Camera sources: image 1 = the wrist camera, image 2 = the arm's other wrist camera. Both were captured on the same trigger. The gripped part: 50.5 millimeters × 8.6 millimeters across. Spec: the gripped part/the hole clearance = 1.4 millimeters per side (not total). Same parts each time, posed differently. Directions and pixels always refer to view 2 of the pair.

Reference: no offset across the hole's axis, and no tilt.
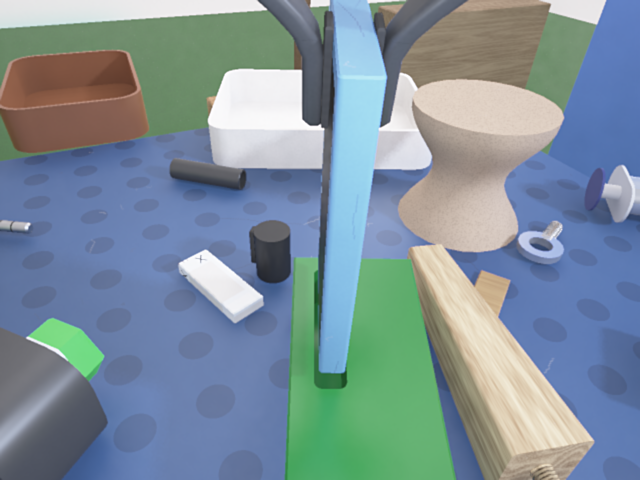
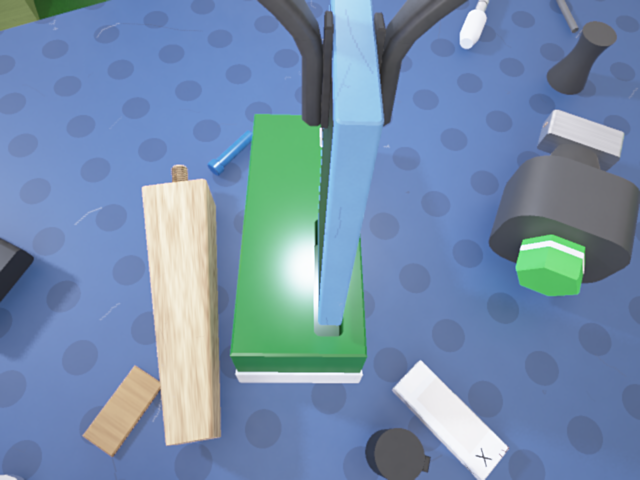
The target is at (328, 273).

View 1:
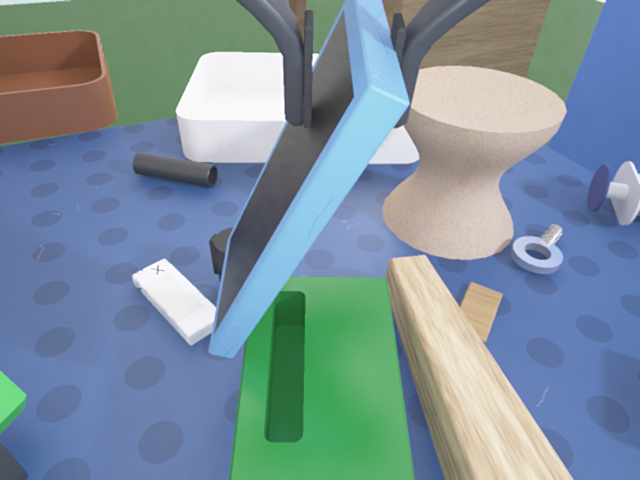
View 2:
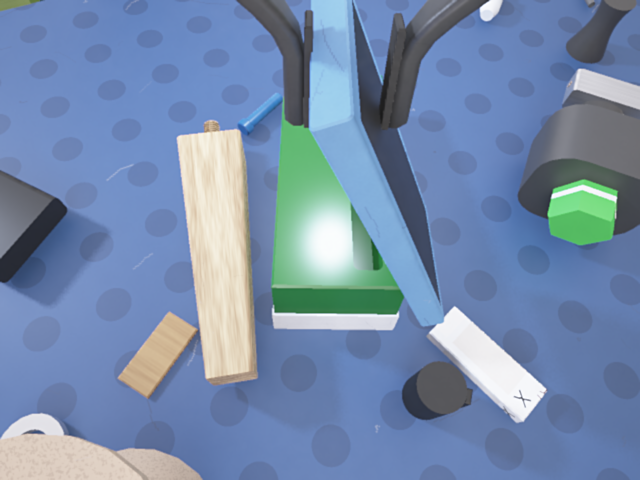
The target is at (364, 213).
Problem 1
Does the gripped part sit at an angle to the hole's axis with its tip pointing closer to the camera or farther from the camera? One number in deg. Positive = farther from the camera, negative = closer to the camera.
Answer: 9
